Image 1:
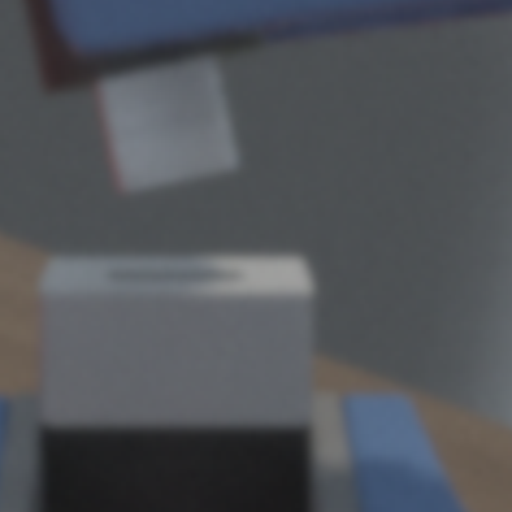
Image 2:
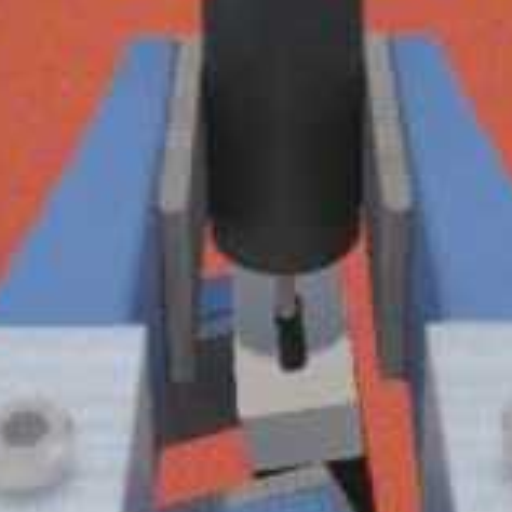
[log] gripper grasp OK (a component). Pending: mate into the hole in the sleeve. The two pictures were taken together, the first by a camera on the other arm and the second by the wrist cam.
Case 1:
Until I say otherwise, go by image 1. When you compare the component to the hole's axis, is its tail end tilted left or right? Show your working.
Leading end at (178, 179)
10 mm back along its center line: (142, 16)
If it were straight, that would be at (178, 11)
The difference has a component of 36.4 px left
At about 16.85 px/mm, that's 36.4 / 16.85 = 2.2 mm
Its tail end leans asin(2.2 / 10) = 13° that way, so its leading end points right
Answer: Left
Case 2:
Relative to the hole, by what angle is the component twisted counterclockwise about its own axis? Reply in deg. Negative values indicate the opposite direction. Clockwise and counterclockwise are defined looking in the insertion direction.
-3
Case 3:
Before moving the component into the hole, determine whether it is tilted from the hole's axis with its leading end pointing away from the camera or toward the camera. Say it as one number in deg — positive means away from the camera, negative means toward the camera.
-8
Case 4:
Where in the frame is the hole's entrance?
(176, 274)
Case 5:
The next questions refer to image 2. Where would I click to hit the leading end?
(285, 289)
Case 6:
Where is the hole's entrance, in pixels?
(290, 330)
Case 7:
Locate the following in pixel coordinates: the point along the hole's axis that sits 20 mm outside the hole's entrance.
(258, 172)
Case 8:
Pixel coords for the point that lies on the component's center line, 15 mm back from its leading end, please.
(284, 137)
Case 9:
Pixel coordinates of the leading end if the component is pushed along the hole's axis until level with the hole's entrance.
(294, 331)
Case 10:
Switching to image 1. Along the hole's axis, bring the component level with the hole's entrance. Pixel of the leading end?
(178, 273)
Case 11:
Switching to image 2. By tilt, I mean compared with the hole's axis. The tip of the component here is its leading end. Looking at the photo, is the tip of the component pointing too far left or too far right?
It's pointing too far left.
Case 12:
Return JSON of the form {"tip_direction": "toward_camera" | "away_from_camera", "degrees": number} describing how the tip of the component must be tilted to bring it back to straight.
{"tip_direction": "away_from_camera", "degrees": 12}
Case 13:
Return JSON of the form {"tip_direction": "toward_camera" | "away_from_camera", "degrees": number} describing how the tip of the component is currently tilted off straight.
{"tip_direction": "toward_camera", "degrees": 12}
